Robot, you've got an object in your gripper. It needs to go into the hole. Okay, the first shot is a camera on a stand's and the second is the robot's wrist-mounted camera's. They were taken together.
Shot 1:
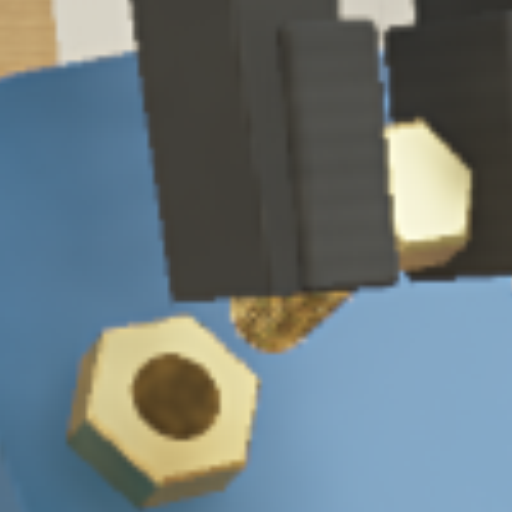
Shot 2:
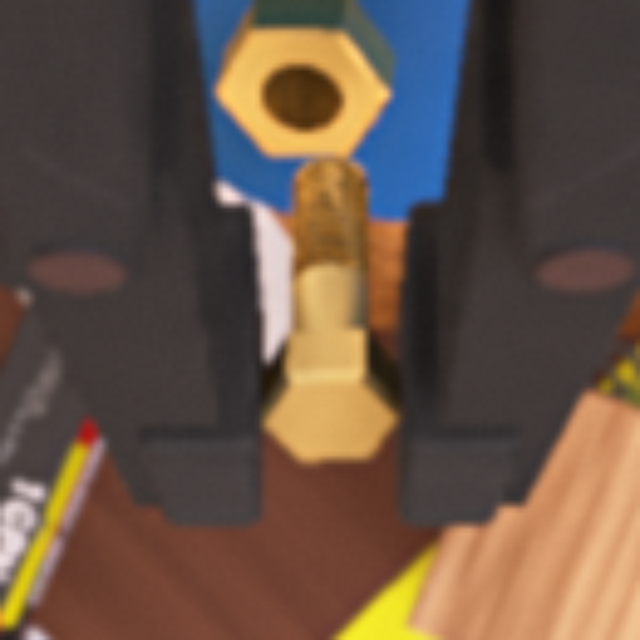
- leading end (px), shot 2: (330, 183)
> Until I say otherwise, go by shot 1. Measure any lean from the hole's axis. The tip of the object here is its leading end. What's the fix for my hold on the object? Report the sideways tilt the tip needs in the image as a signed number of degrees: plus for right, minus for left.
6.2°
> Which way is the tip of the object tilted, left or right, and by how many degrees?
Left, 6.2 degrees
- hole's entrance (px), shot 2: (302, 98)
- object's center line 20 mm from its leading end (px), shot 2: (330, 380)
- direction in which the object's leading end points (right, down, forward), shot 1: [-0.54, 0.33, 0.77]
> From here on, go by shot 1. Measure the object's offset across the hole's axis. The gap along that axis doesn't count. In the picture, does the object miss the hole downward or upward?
It misses upward in the picture.
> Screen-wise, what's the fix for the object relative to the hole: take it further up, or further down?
Take it further down on the screen.
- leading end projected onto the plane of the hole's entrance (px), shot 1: (216, 374)
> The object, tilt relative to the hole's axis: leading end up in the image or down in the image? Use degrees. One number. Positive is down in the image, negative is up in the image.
+1.8
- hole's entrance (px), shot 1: (176, 396)
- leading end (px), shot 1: (265, 317)
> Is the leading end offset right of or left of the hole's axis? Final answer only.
right
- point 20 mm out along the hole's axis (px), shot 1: (266, 291)
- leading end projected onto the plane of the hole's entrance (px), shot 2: (346, 88)
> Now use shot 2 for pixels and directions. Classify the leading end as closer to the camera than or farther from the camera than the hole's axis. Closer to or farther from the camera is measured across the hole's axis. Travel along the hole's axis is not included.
closer
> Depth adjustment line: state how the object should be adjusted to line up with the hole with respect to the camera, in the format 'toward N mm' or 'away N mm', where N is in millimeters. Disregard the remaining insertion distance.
away 2 mm
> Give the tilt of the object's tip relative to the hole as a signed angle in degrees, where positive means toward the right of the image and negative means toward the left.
-6.5°
